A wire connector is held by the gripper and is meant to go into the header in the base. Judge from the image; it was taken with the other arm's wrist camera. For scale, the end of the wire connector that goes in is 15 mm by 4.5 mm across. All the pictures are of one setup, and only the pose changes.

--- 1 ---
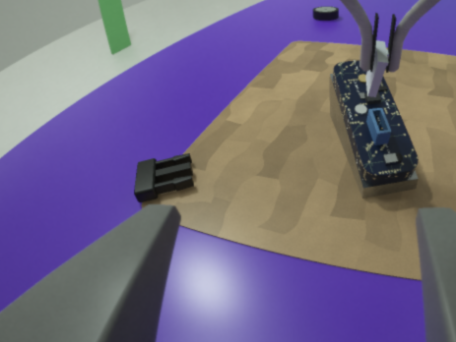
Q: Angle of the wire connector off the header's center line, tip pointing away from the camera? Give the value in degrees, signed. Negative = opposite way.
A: 0
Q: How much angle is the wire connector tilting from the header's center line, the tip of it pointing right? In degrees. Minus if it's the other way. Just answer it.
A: -5
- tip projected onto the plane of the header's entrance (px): x=365, y=112

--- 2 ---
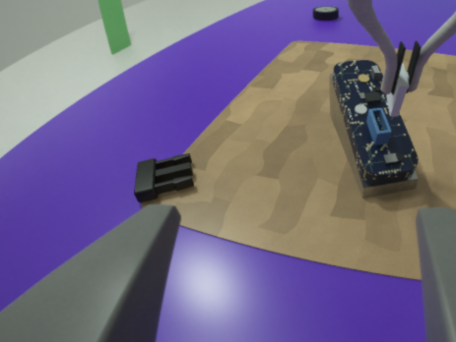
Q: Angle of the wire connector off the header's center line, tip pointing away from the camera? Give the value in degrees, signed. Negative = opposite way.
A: +3
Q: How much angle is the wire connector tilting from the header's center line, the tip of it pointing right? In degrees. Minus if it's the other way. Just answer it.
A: -1
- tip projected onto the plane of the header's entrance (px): x=388, y=119

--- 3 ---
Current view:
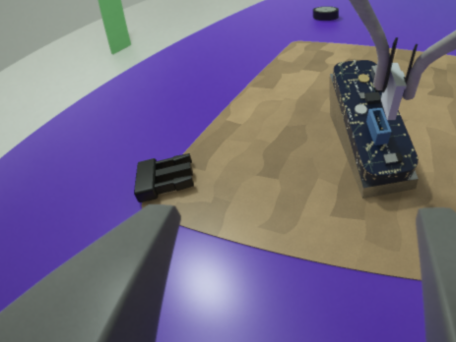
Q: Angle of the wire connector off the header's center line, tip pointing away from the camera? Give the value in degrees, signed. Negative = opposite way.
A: 0
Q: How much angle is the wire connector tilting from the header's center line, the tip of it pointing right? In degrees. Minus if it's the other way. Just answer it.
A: 0
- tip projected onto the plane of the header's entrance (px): x=382, y=128

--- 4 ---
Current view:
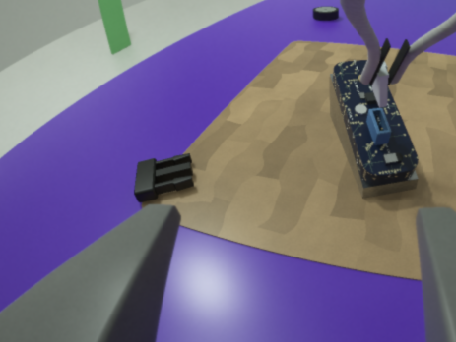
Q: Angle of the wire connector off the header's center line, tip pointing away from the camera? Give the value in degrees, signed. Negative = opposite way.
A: +5
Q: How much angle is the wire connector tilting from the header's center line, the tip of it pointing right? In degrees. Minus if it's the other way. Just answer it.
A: +8
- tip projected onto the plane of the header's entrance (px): x=376, y=111

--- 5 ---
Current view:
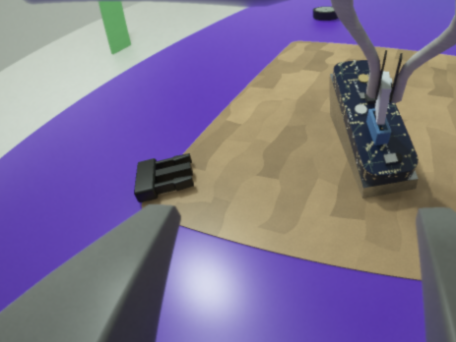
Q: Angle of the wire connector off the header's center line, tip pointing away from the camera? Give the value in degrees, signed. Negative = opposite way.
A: -7
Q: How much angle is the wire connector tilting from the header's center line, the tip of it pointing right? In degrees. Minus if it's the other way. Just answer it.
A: +3
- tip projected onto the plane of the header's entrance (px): x=379, y=117

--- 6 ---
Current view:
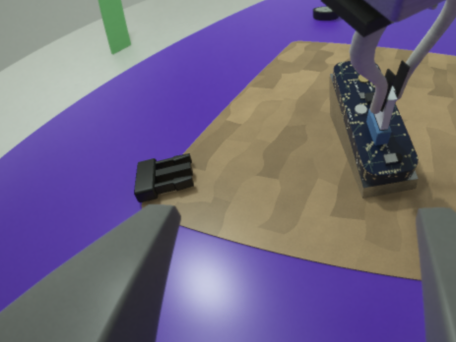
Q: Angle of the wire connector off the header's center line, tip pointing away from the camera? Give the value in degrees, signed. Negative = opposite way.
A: 0
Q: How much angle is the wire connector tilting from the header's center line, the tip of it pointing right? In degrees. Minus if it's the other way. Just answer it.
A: 0
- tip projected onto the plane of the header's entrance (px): x=380, y=120

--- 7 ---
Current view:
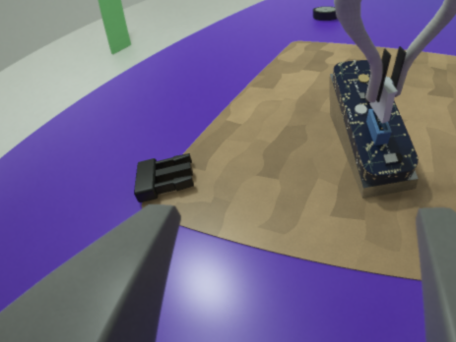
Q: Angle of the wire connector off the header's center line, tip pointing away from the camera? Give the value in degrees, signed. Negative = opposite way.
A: +4
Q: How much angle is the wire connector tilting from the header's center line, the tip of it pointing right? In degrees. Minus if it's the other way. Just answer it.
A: +2
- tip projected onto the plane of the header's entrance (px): x=377, y=120

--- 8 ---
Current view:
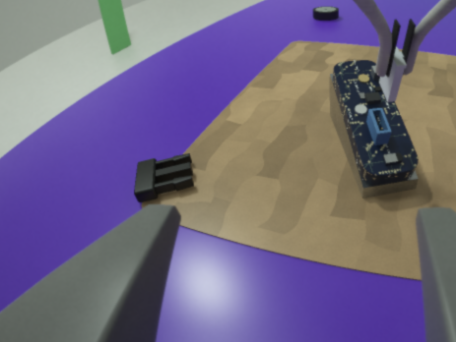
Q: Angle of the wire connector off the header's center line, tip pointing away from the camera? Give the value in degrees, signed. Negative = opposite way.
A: 0
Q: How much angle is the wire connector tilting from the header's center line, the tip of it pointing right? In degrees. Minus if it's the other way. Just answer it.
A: 0
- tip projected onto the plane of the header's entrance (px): x=380, y=120
